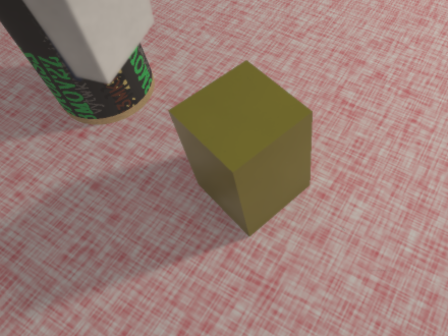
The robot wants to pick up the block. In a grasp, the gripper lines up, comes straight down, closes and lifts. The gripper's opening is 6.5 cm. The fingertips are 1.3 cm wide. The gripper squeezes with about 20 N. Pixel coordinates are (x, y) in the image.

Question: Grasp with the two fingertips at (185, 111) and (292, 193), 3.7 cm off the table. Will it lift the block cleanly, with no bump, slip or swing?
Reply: Yes.
